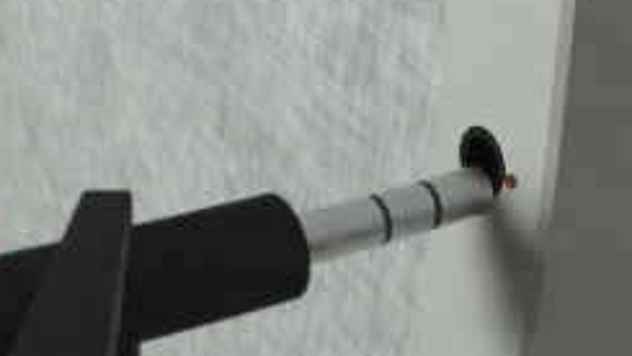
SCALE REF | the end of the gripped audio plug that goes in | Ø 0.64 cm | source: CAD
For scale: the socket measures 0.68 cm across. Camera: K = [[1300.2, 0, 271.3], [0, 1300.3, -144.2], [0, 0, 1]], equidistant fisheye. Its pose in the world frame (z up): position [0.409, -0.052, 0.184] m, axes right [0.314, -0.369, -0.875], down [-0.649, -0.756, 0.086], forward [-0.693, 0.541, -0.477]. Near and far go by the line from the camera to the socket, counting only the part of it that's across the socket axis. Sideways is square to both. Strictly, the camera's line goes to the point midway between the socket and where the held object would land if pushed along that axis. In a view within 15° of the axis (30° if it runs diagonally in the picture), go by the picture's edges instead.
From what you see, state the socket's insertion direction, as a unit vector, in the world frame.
[0.00, 0.00, -1.00]

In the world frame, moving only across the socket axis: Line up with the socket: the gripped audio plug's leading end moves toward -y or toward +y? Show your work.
Move toward the bottom of the picture ≈ -3.3 mm, along [-0.34, -0.94, 0.00]
Move further from the camera ≈ -1.0 mm, along [-0.94, 0.34, 0.00]
y: -3.3 × -0.94 + -1.0 × 0.34 = 2.8 mm
Answer: +y

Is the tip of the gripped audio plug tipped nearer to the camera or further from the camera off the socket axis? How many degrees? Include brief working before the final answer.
Tip at (482, 188)
50 mm back along its center line: (121, 287)
If it were straight, that would be at (114, 281)
The difference has a component of 5.4 px nearer to the camera
At about 2.94 px/mm, that's 5.4 / 2.94 = 1.8 mm
Its back end leans asin(1.8 / 50) = 2° that way, so its tip points further from the camera
Answer: further, 2 deg

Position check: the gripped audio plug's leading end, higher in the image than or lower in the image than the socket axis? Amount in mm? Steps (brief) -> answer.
Tip at (482, 188), socket at (481, 161)
Gap along the axis ≈ 0.2 mm
Pushed straight in, it lands at (483, 187)
Its miss has a component of 25.7 px toward the bottom of the picture
Scale that way ≈ 7.81 px/mm
Offset = 25.7 / 7.81 = 3.3 mm
Answer: lower, 3.3 mm

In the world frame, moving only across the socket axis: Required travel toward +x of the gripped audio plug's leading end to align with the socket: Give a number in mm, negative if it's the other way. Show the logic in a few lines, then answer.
Move toward the bottom of the picture ≈ -3.3 mm, along [-0.34, -0.94, 0.00]
Move further from the camera ≈ -1.0 mm, along [-0.94, 0.34, 0.00]
x: -3.3 × -0.34 + -1.0 × -0.94 = 2.1 mm
Answer: +2.1

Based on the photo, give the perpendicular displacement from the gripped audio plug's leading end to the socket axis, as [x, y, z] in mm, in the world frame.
[2.1, 2.7, 0.0]

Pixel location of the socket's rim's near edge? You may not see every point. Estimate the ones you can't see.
(496, 157)

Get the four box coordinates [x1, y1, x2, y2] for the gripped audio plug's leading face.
[471, 171, 493, 205]

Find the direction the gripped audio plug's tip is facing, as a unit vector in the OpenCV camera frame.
[0.86, -0.09, 0.51]

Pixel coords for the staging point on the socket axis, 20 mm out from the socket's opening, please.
(348, 196)
